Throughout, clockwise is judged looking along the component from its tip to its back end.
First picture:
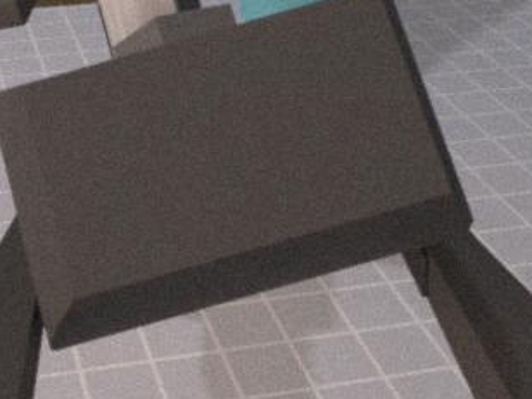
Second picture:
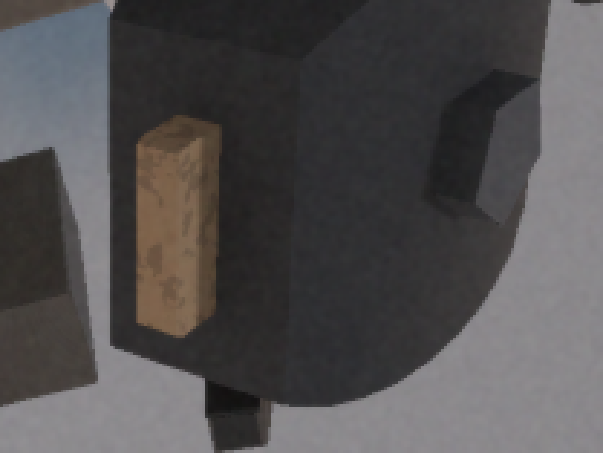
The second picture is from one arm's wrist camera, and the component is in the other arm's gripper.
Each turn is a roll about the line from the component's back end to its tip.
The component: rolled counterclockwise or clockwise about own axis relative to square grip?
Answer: Clockwise
